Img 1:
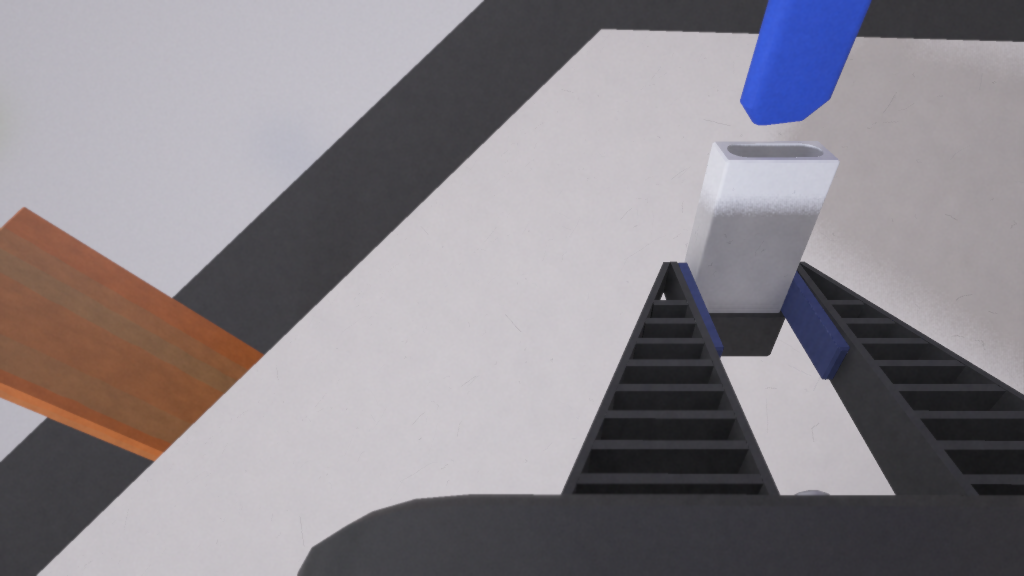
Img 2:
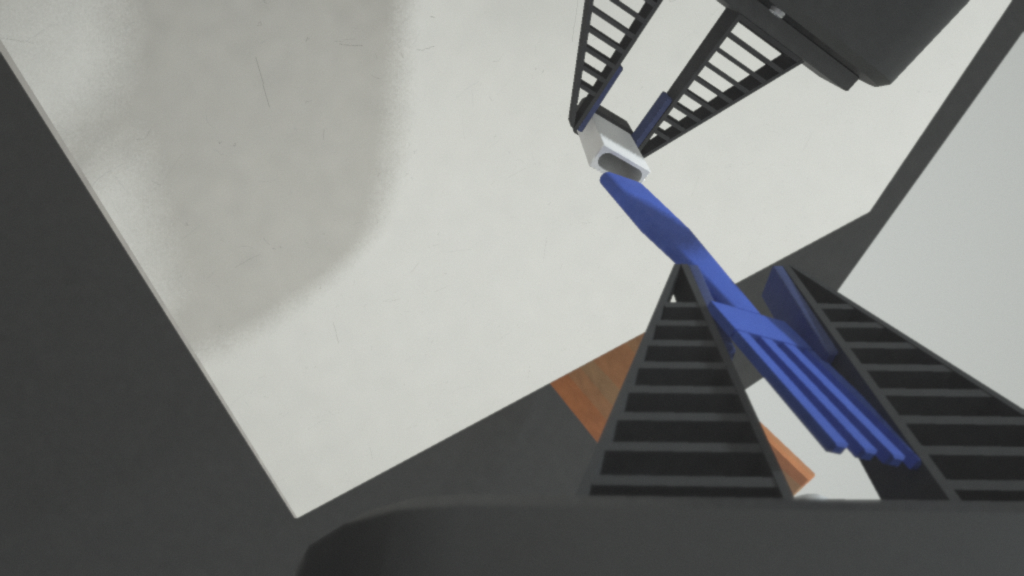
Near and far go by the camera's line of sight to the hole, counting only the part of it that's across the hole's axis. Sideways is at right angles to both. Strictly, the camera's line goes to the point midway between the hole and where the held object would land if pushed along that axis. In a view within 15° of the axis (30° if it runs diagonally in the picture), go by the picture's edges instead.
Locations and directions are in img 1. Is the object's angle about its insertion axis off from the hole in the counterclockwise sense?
Yes.

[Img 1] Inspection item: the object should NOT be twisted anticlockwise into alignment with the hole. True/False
True

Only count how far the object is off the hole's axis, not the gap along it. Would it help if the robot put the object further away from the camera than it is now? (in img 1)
No

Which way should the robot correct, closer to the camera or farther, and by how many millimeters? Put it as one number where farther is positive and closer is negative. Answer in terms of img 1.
-2.2 mm

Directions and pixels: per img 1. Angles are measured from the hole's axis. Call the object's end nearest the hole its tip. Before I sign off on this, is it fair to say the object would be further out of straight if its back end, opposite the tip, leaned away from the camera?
No

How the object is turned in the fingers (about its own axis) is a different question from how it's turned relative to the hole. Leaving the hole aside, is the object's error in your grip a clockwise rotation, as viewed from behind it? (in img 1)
Yes

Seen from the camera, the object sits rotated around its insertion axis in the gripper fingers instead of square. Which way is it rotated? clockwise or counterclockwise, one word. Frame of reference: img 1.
clockwise

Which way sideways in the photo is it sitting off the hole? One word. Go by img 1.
left

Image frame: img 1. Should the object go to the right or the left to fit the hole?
It should go to the right.

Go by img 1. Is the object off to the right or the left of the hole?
It's off to the left.

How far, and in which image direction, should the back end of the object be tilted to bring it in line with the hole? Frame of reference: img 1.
2.1° to the left

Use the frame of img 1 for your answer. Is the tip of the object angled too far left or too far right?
Too far left

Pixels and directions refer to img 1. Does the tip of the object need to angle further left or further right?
Further right
